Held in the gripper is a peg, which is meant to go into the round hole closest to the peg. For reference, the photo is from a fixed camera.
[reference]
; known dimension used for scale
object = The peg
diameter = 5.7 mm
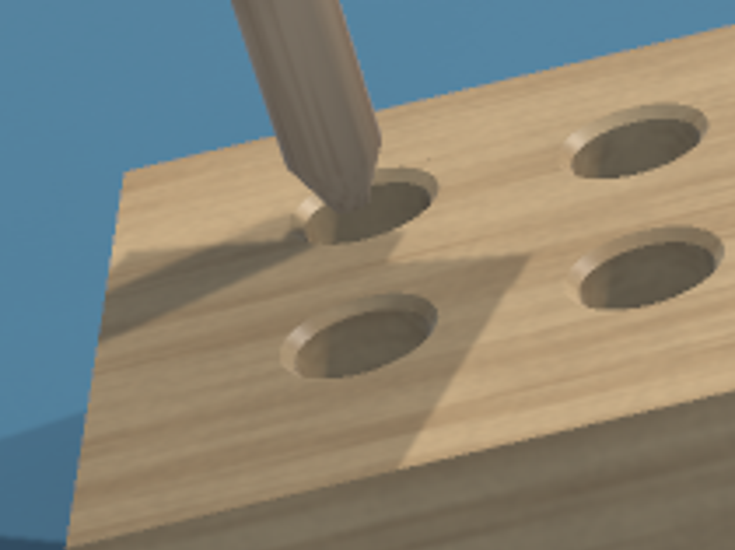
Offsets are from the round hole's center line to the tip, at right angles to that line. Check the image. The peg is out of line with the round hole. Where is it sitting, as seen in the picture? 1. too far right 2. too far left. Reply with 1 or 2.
2
